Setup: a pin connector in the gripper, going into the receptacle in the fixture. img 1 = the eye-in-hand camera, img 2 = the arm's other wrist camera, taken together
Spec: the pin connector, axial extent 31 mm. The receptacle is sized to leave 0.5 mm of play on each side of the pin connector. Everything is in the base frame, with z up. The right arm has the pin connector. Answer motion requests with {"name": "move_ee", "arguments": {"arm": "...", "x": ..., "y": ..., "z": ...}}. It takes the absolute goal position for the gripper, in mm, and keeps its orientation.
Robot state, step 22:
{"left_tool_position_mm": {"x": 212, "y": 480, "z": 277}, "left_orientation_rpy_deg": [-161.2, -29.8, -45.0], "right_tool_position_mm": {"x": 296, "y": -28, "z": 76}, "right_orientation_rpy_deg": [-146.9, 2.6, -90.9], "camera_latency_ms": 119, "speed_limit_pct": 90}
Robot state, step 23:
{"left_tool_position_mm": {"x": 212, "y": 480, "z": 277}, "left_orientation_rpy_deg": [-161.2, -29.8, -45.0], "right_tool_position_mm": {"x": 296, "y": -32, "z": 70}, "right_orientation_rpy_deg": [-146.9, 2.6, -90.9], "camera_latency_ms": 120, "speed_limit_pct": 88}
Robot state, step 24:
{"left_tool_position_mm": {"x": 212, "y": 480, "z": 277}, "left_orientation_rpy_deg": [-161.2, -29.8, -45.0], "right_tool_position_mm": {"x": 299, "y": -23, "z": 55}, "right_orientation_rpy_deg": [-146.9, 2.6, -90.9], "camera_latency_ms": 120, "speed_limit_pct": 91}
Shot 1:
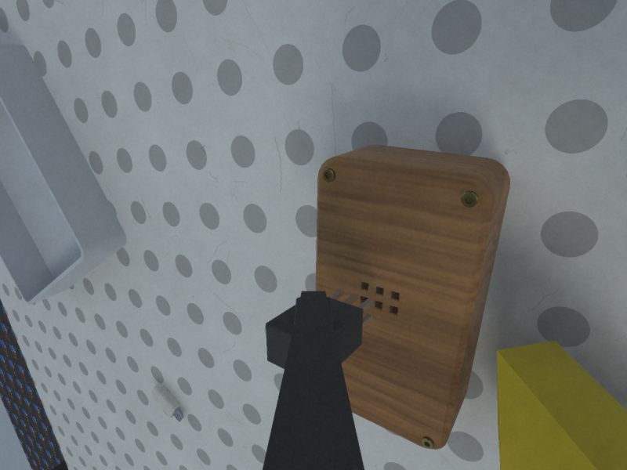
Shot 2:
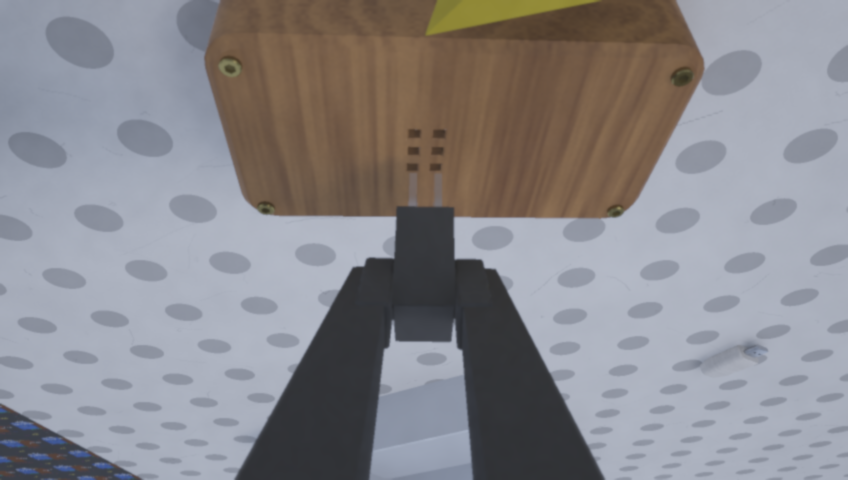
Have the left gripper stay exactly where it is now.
{"name": "move_ee", "arguments": {"arm": "left", "x": 212, "y": 480, "z": 277}}

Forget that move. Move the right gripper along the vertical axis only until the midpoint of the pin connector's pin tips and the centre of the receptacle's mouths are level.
{"name": "move_ee", "arguments": {"arm": "right", "x": 299, "y": -23, "z": 48}}
